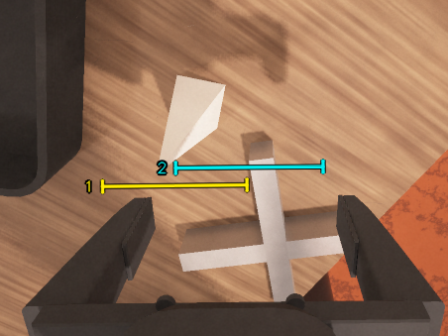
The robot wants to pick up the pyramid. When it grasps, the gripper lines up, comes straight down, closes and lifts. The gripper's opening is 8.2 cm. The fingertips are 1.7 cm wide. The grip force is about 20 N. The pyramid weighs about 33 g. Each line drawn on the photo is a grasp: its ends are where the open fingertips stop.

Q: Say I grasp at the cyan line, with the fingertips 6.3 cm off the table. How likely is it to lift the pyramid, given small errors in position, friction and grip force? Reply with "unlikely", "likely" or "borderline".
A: unlikely
